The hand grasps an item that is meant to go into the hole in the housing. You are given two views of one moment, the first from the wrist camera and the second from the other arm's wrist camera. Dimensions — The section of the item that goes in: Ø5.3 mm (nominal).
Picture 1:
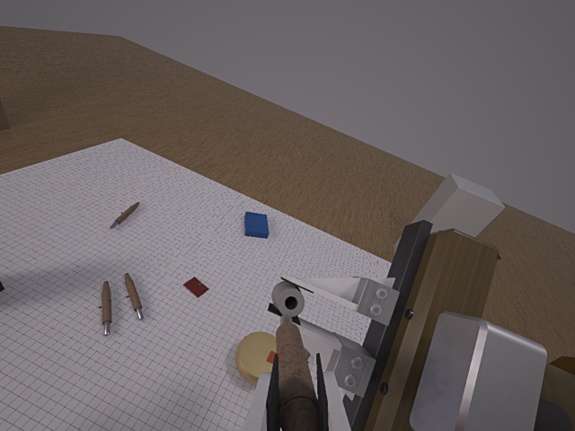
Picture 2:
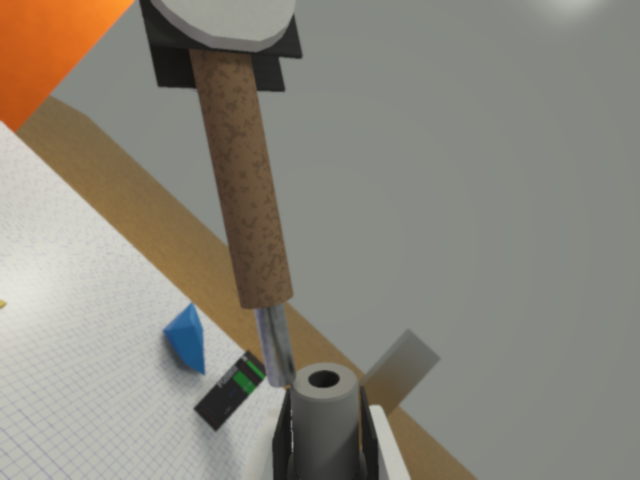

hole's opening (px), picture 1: (291, 303)
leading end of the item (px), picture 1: (285, 319)
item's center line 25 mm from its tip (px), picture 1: (289, 346)
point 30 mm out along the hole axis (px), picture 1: (302, 318)
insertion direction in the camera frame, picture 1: [-0.13, 0.14, 0.98]
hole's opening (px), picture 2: (323, 378)
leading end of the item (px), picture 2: (282, 379)
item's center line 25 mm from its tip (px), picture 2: (257, 246)
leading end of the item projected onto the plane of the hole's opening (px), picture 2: (282, 381)
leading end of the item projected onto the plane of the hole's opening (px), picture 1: (285, 319)
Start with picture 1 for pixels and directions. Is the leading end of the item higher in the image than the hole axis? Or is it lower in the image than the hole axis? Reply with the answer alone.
lower
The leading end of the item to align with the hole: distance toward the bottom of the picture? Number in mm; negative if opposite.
-7
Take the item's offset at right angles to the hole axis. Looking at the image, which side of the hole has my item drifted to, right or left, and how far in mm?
Left, 2 mm
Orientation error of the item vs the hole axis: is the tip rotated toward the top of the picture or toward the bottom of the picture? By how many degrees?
up, 7°
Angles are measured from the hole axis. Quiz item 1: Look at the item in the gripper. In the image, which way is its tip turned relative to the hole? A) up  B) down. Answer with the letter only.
A
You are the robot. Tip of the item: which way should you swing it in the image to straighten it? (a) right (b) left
b
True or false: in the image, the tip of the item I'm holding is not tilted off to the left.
True
